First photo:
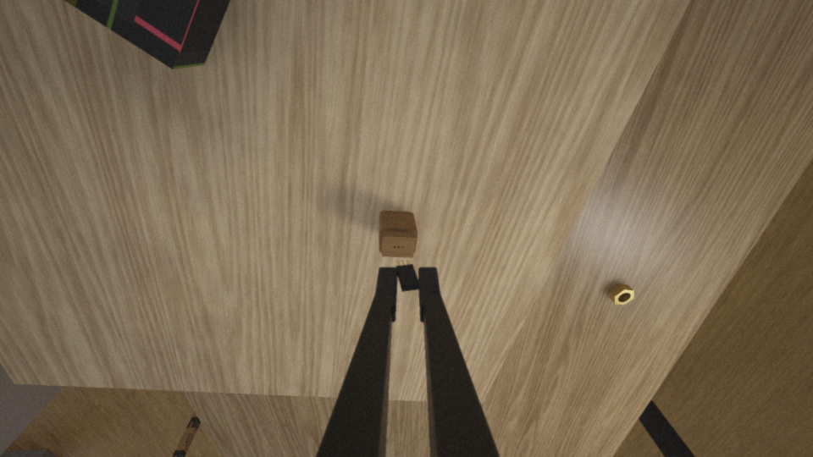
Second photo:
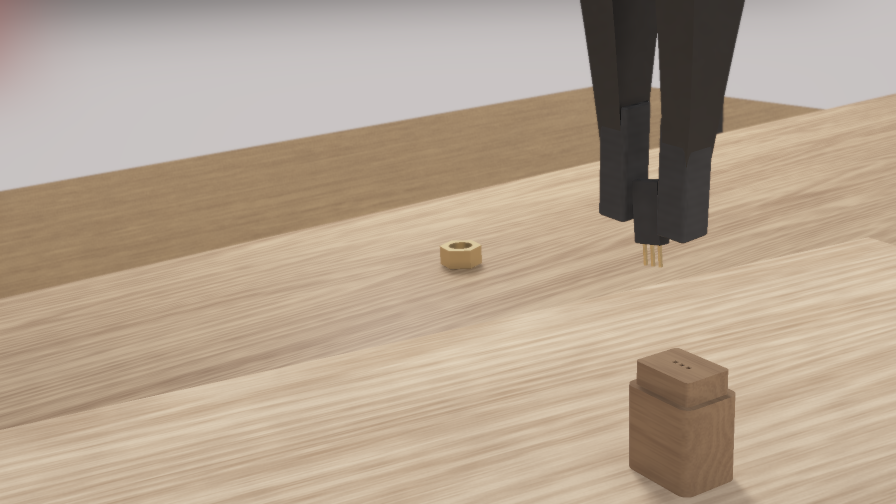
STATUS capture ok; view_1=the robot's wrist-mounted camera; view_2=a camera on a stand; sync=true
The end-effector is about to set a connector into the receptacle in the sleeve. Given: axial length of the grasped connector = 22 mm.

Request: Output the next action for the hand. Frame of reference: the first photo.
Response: Swing the connector's back end 6.9 degrees to the left and 3.5 degrees nearer to the camera, pivoting on its tip. Roll it 5.5 degrees clockwise, as seen from its back end. Move the connector 1.3 mm to the left and 11.0 mm further from the camera. Then guide it straight in.
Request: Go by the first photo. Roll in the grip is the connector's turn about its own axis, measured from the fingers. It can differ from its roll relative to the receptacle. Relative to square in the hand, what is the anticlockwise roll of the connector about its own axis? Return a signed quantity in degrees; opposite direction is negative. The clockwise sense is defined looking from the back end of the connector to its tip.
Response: -0.6
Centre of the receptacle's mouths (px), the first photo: (398, 247)
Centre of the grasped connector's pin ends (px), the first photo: (402, 260)
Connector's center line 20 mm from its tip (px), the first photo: (410, 285)
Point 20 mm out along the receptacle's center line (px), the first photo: (400, 265)
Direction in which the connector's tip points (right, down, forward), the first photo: [-0.20, -0.56, 0.81]
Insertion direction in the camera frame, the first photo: [-0.08, -0.52, 0.85]
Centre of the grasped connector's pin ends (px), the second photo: (653, 266)
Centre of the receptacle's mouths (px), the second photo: (681, 364)
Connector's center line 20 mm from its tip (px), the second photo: (649, 188)
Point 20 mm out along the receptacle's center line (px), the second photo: (683, 294)
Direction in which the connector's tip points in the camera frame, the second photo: [0.08, 0.98, 0.16]
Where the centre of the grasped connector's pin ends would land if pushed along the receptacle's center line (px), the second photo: (652, 375)
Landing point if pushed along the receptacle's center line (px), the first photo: (399, 232)
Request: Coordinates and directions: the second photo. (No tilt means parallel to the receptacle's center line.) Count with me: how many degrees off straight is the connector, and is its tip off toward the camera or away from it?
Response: 6.9 degrees, toward the camera.
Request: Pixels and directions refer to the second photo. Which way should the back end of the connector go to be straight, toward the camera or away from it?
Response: Toward the camera, by 6.9°.
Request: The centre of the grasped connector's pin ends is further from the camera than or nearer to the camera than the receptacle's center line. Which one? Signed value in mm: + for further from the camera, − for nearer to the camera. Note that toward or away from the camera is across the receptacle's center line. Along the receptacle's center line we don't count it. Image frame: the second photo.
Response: -8.0
